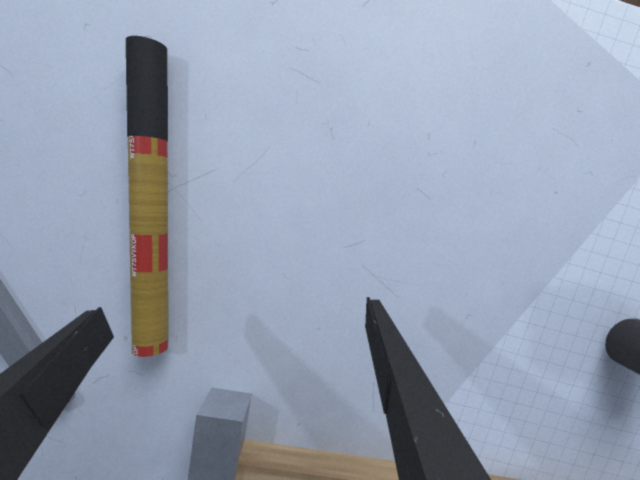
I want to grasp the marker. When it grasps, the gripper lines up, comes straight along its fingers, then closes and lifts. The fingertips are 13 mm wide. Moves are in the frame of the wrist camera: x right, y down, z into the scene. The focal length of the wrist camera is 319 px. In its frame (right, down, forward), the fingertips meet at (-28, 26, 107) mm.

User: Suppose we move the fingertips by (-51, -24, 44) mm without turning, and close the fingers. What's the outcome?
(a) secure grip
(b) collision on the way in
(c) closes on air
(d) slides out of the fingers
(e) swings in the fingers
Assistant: a

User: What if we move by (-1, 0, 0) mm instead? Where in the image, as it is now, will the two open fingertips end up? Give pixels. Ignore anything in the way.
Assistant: (104, 322) and (362, 312)

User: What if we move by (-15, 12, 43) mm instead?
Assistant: (137, 323) and (321, 316)

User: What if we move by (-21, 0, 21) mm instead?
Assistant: (88, 308) and (304, 300)

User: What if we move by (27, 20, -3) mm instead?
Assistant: (183, 387) and (448, 377)

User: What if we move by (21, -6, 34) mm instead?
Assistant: (207, 288) and (402, 281)

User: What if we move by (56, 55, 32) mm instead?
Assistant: (285, 429) and (482, 421)

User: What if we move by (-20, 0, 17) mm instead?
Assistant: (84, 310) and (306, 302)
